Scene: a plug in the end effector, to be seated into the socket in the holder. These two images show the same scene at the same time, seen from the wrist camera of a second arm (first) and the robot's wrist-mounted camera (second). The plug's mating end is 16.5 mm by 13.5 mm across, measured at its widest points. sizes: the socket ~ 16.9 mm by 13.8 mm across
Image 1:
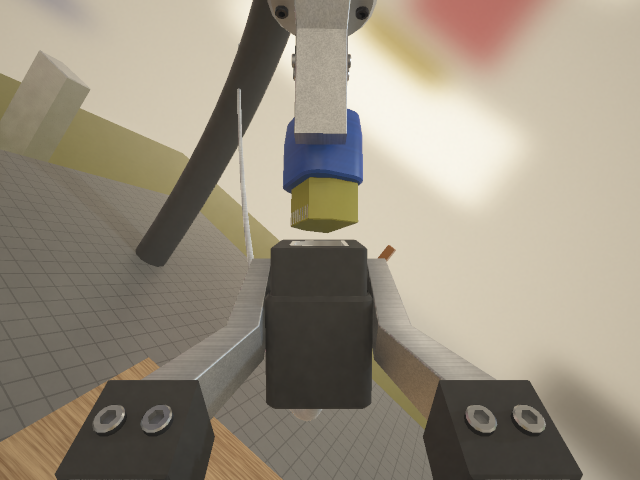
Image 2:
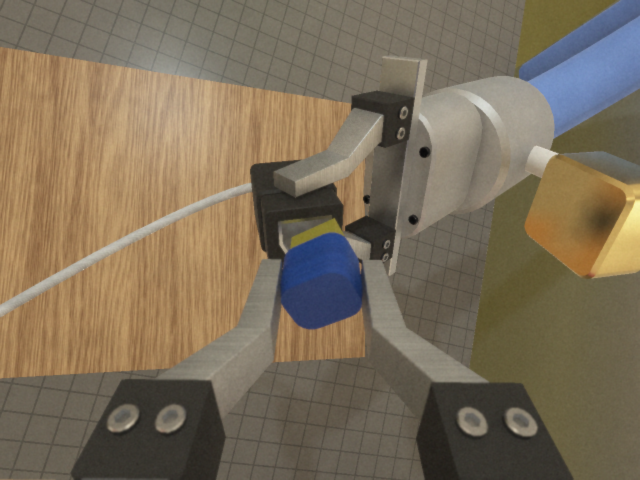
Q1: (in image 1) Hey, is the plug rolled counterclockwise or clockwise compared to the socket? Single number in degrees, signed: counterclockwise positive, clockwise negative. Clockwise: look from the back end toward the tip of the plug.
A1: 28
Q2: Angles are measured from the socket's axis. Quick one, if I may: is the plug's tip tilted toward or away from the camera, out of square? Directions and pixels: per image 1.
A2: Toward
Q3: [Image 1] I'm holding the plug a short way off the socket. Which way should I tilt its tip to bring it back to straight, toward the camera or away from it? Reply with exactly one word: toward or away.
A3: away
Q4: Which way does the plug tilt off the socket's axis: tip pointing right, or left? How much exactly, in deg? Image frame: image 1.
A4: left, 1 degree
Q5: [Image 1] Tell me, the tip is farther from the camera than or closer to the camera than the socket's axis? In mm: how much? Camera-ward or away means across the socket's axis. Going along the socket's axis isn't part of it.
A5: closer, 4.7 mm
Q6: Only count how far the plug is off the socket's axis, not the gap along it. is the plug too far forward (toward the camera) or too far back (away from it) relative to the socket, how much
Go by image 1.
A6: too far forward, 4.7 mm
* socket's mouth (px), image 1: (318, 243)
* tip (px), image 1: (321, 226)
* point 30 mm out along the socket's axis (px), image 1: (318, 138)
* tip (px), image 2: (321, 242)
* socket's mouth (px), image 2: (305, 237)
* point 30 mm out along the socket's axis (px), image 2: (327, 291)
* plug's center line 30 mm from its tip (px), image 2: (321, 300)
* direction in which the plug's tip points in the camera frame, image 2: [0.01, -0.53, 0.85]
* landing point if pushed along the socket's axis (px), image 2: (318, 234)
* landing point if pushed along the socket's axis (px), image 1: (321, 244)
